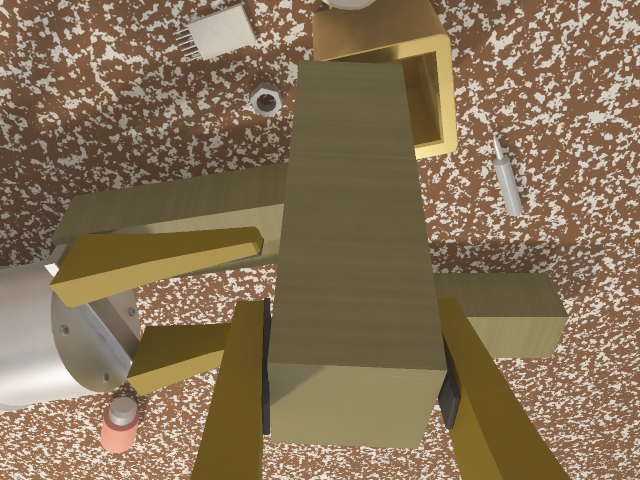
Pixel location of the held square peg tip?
(347, 106)
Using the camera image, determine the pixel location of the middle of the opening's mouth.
(389, 109)
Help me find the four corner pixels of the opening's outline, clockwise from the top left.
(333, 75), (433, 53), (441, 141), (351, 159)
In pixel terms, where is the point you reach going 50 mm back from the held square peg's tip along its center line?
(348, 197)
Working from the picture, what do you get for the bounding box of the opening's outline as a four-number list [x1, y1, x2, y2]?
[333, 53, 441, 159]
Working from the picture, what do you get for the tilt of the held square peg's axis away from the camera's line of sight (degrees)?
32.5°
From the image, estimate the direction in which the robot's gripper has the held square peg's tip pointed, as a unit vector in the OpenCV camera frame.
[0.03, -0.72, 0.70]
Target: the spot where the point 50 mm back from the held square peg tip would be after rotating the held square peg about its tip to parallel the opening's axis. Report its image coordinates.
(357, 183)
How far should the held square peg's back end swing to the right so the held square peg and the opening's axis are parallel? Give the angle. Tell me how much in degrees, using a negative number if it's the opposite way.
4.3
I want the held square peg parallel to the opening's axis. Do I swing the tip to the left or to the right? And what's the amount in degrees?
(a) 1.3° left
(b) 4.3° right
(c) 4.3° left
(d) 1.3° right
c
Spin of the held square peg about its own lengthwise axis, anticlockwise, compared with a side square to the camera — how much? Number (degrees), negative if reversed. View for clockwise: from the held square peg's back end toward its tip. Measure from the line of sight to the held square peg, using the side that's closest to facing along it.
-4.7
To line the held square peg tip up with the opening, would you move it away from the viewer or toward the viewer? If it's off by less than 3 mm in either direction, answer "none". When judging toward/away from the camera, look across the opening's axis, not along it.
Away
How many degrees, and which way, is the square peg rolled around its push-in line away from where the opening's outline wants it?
14.6° clockwise.
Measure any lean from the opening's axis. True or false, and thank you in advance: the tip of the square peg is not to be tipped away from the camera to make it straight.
False
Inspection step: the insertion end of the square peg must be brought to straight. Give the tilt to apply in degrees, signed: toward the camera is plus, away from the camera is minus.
-5.2°
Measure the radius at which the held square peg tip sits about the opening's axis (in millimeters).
17 mm
